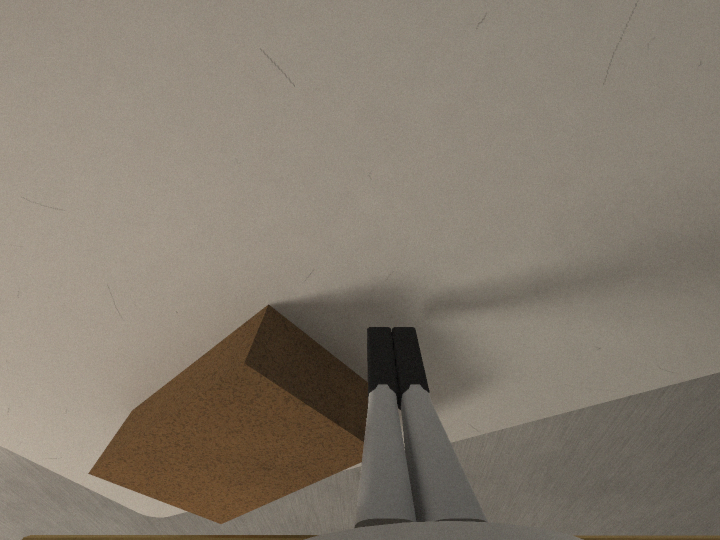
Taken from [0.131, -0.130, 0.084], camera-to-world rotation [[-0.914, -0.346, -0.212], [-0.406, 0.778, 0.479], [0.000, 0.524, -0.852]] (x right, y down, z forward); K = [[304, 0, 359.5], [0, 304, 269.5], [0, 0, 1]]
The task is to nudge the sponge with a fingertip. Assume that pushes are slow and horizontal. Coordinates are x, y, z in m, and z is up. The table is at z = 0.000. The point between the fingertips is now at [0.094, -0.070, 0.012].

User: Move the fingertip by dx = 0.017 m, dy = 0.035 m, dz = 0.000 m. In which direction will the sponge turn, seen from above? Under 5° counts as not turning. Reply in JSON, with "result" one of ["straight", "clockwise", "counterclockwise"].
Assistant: {"result": "straight"}
